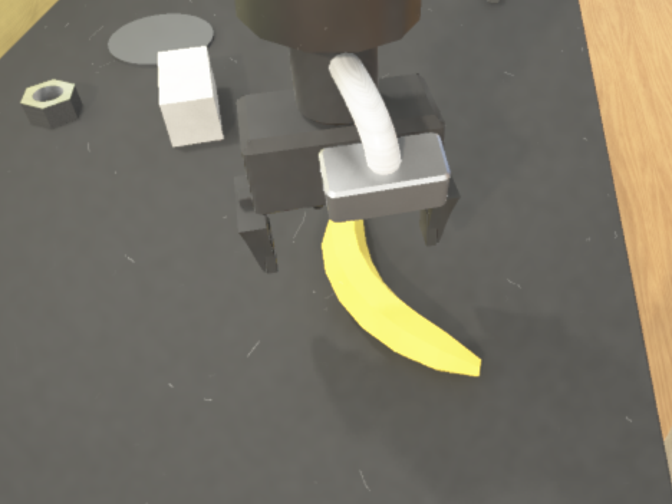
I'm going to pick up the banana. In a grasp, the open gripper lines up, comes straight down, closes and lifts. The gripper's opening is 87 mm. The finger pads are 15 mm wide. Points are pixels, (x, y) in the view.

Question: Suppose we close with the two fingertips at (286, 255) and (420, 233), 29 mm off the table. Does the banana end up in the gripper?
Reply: No
